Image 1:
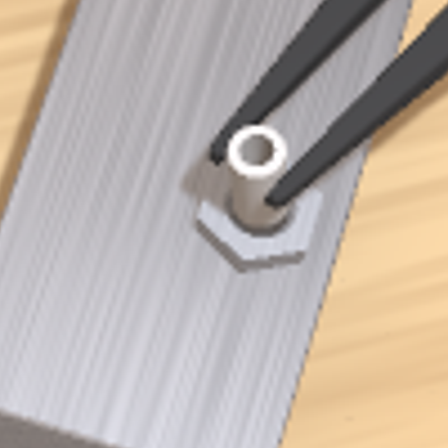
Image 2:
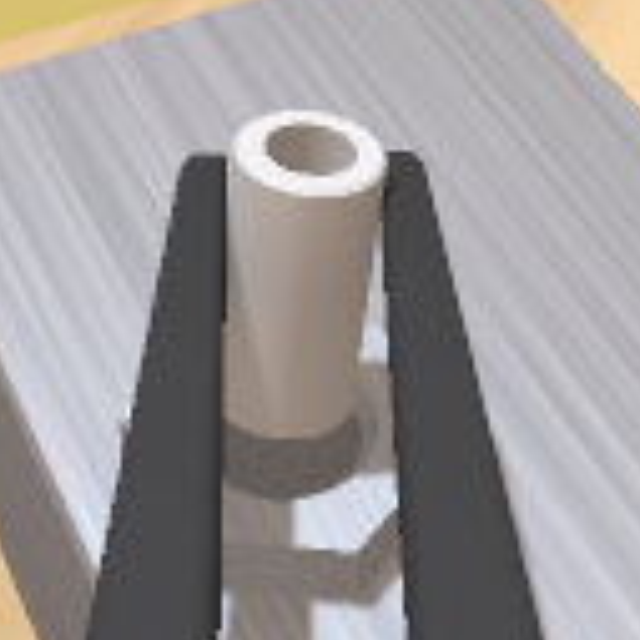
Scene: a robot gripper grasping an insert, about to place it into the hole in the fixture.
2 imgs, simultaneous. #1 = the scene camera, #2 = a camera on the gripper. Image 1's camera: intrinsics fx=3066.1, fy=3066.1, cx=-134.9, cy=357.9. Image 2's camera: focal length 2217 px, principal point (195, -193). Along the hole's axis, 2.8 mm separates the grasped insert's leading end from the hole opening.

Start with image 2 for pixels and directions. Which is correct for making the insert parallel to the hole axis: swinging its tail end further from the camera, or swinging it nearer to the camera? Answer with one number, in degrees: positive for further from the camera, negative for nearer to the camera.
-9
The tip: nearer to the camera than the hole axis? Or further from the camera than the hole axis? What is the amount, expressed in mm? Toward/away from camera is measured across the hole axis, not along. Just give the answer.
1 mm further
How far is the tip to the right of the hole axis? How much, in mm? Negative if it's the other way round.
0
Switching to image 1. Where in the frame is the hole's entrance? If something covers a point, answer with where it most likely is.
(260, 206)
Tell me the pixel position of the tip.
(261, 201)
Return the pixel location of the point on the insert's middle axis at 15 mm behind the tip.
(257, 163)
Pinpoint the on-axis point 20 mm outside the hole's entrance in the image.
(278, 151)
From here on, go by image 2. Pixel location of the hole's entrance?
(283, 425)
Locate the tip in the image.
(280, 390)
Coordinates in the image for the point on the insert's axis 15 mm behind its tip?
(302, 213)
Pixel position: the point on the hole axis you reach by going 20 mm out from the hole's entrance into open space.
(277, 217)
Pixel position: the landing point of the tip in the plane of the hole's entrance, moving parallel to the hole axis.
(281, 418)
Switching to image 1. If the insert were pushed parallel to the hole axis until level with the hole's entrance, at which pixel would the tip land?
(259, 208)
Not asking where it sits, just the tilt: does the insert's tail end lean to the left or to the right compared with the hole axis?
Left
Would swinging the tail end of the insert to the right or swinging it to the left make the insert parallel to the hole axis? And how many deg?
10 degrees right
